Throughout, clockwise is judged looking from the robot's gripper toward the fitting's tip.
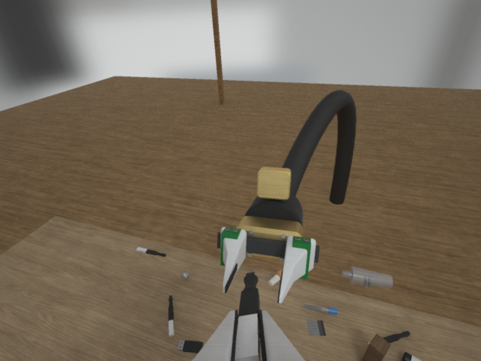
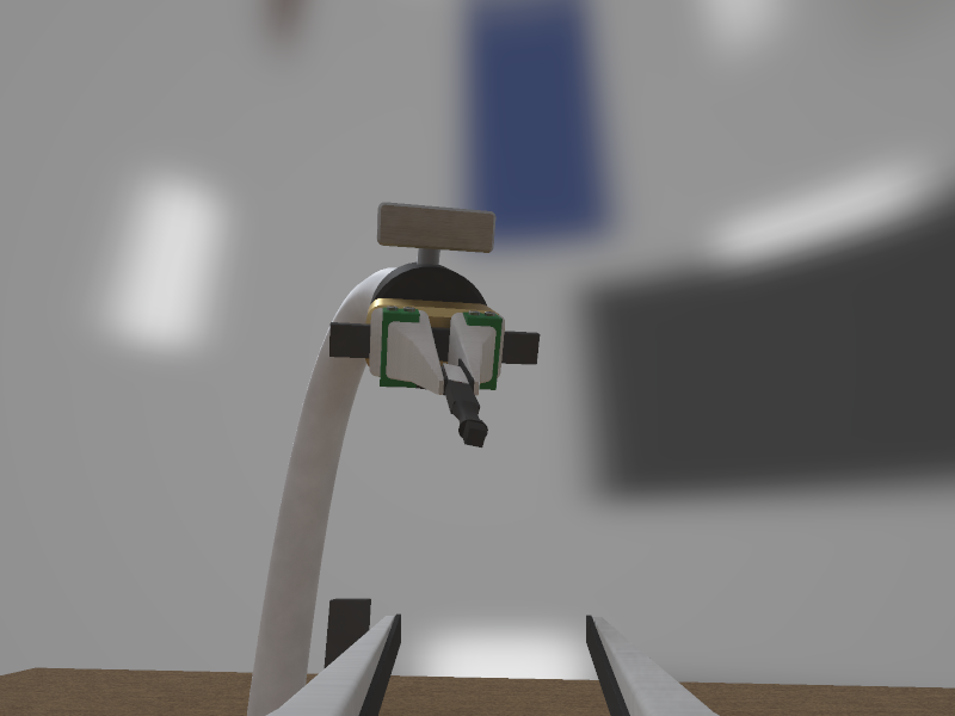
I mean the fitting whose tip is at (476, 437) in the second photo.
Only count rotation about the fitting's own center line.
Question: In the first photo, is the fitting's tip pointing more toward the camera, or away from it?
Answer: away

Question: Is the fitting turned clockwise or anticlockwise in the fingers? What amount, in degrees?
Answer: anticlockwise, 11°
